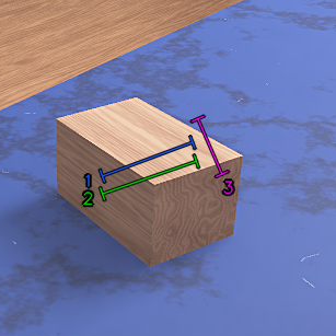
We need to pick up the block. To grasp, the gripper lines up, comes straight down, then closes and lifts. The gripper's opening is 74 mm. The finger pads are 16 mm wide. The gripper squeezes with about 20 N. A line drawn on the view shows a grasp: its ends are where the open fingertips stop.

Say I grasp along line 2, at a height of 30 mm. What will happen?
It's held firmly, and lifts cleanly.
